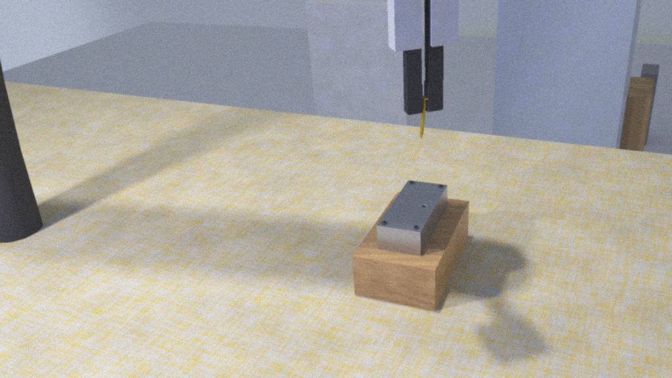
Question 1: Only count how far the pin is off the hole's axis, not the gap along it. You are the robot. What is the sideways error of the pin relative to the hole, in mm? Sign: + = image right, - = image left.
-2.5 mm
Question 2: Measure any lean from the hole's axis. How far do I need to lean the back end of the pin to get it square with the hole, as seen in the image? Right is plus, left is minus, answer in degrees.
-6°
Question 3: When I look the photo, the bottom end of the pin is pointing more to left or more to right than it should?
left
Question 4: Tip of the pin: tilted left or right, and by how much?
Left by 6°
